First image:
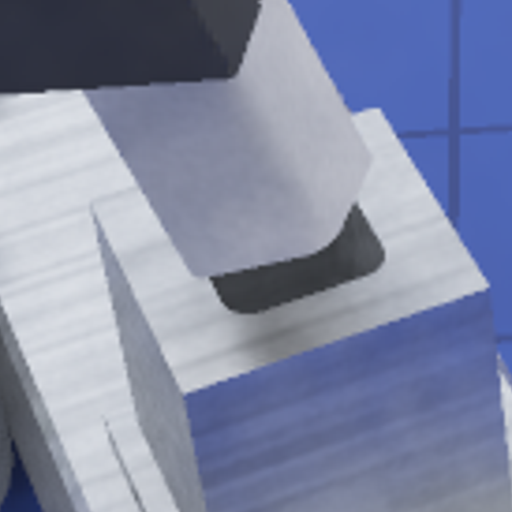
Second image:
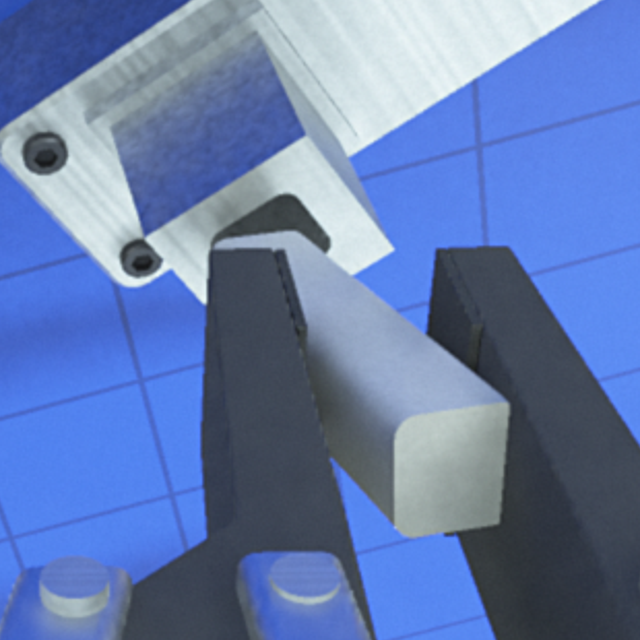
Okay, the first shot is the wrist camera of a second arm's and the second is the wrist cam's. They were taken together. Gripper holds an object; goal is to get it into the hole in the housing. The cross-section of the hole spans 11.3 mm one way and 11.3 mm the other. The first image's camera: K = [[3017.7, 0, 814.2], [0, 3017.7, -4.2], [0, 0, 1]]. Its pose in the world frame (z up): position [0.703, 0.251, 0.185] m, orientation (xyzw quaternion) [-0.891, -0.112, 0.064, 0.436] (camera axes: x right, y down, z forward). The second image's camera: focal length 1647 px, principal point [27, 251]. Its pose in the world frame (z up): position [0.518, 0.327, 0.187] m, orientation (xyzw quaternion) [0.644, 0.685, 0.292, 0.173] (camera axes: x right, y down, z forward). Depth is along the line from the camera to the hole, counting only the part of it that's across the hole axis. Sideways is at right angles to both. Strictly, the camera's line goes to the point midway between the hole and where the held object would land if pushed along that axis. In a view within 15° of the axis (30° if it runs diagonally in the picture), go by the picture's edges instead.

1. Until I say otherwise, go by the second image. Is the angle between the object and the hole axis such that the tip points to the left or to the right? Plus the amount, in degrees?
left, 11 degrees

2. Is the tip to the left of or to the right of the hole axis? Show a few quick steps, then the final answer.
Tip at [259, 282], hole at [271, 244]
Gap along the axis ≈ 5.0 mm
Pushed straight in, it lands at [247, 254]
Its miss has a component of 25.7 px to the left
Scale that way ≈ 8.96 px/mm
Offset = 25.7 / 8.96 = 2.9 mm
Final answer: left

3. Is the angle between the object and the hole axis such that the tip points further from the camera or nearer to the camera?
further

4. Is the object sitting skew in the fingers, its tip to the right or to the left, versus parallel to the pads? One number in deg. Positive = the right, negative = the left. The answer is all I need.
-12

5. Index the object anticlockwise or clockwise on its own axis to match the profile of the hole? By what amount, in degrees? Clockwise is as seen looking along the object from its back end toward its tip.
anticlockwise, 36 degrees
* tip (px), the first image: [282, 214]
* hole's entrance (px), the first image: [285, 242]
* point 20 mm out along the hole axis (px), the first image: [246, 8]
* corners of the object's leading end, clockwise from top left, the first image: [236, 180], [380, 146], [330, 250], [181, 283]
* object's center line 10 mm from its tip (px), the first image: [213, 92]
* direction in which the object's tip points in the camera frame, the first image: [0.36, 0.81, 0.47]
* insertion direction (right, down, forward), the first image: [0.02, 0.79, 0.61]
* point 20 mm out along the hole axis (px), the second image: [320, 364]
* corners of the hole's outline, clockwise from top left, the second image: [203, 241], [290, 186], [338, 247], [253, 298]
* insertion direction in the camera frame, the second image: [-0.14, -0.62, 0.77]
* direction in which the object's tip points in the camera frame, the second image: [-0.20, -0.30, 0.93]
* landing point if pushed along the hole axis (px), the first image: [291, 270]

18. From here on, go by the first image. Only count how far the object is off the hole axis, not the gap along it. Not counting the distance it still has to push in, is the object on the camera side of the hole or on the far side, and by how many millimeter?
On the camera side, 2.9 mm.

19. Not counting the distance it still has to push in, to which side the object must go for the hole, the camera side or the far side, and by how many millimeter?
To the far side, 2.9 mm.
